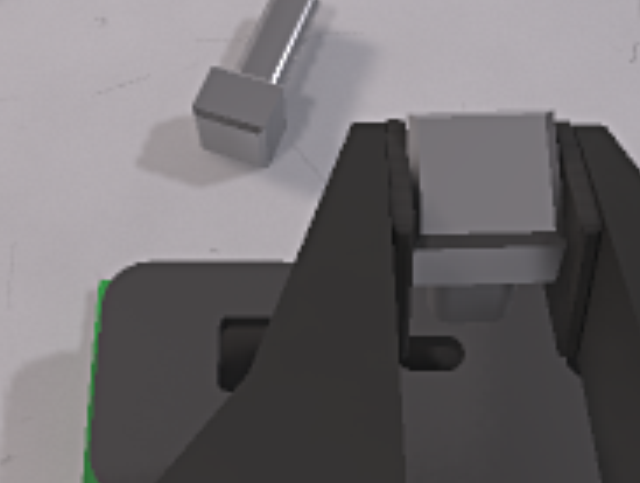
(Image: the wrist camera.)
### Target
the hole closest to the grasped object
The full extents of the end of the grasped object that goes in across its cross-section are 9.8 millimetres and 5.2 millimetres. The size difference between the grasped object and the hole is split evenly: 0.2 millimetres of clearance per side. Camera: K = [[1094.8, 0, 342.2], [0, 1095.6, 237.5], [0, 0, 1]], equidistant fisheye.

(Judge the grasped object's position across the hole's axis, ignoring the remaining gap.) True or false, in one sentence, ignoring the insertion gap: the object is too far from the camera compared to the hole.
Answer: False, it is not too far from the camera.

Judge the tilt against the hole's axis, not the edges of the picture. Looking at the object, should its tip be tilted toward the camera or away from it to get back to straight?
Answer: toward

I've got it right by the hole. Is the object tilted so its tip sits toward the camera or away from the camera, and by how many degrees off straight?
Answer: Tip away from the camera, 3°

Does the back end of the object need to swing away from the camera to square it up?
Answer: Yes

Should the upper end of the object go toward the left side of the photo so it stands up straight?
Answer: No

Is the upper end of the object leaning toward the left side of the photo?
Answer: Yes

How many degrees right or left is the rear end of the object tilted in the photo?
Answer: 3° left.

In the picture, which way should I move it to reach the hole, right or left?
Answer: left

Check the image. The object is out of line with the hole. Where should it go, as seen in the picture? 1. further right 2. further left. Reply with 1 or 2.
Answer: 2

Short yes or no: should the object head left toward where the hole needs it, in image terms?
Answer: Yes
